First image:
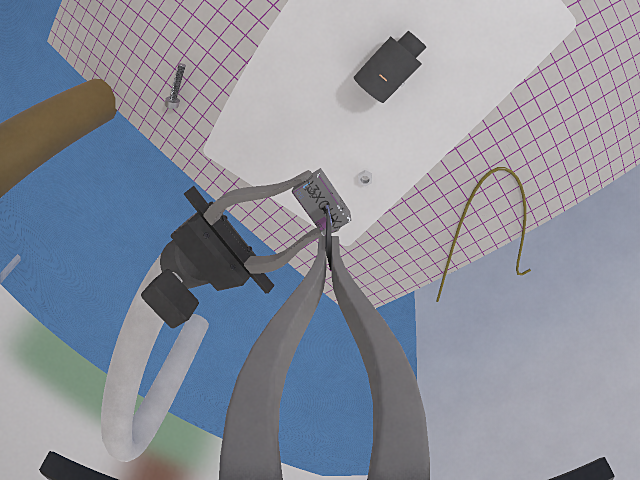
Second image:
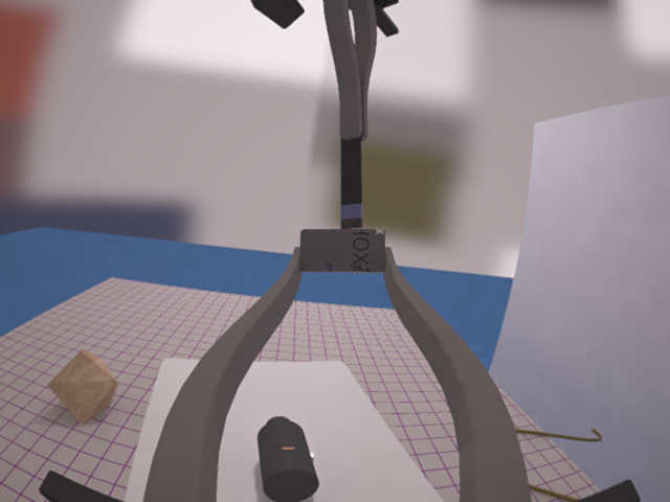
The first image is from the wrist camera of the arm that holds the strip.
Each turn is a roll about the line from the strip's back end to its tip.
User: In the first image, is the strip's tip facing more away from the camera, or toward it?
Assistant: Away
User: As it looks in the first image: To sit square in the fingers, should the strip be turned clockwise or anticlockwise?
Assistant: Clockwise
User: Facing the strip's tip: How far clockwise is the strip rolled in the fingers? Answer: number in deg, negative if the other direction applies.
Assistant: +11
